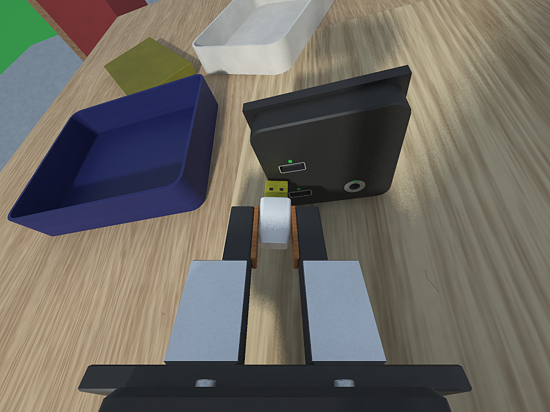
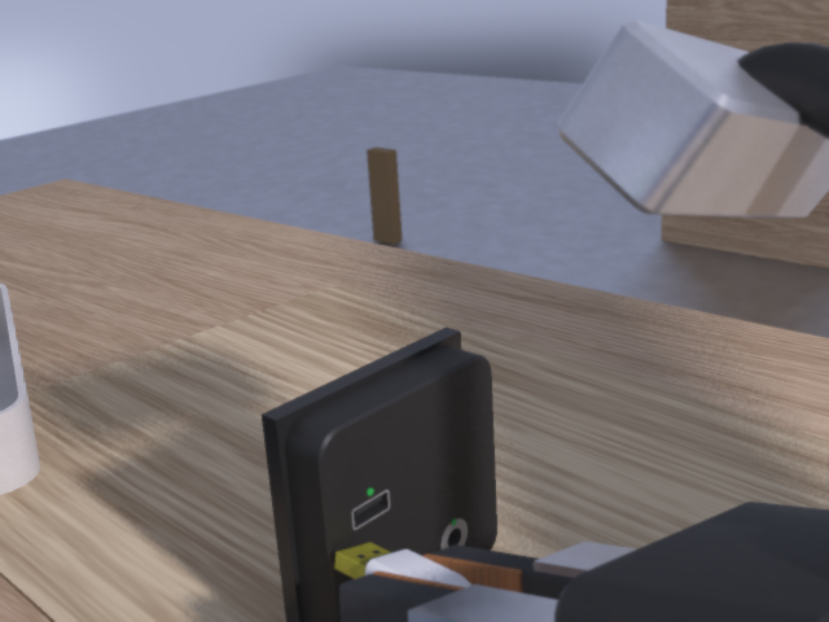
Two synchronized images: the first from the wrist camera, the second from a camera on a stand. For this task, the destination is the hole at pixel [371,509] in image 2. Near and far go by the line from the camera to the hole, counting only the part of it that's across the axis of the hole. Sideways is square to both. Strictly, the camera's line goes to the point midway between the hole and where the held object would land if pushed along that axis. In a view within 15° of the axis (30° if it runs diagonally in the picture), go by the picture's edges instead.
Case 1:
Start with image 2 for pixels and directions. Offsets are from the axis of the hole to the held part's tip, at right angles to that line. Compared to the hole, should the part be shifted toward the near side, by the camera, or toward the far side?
Toward the far side, 2.4 mm.
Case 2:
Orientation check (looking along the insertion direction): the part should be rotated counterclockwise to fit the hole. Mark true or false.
True
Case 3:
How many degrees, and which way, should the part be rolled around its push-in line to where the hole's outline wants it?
14.8° counterclockwise.
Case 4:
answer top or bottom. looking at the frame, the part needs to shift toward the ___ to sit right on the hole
top
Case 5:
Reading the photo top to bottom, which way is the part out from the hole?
Toward the bottom
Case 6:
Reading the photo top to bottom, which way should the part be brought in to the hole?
Toward the top
